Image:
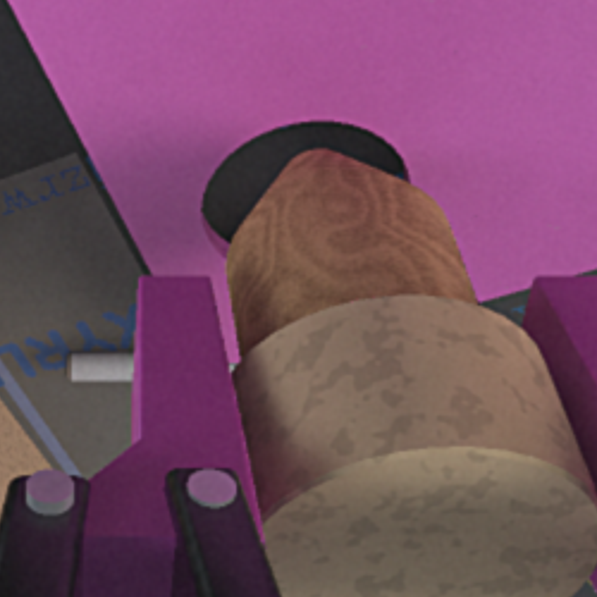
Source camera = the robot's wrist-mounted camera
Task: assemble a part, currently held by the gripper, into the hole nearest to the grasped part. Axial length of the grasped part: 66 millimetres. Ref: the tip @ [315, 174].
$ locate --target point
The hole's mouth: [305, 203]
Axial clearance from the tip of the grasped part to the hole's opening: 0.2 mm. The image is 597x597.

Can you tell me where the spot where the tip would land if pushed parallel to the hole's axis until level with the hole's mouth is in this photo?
[315, 174]
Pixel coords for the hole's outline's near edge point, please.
[284, 125]
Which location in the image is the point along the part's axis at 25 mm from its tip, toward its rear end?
[347, 297]
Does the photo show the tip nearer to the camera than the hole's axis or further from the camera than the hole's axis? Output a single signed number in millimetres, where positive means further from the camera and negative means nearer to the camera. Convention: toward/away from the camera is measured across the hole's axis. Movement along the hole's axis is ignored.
-5
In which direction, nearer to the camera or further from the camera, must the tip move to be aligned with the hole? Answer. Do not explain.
further
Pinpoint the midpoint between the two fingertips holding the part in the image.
[361, 340]
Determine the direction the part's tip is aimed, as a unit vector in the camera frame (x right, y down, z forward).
[0.01, -0.68, 0.73]
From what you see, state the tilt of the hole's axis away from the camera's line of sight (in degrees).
42°
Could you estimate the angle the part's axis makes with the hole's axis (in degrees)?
0°
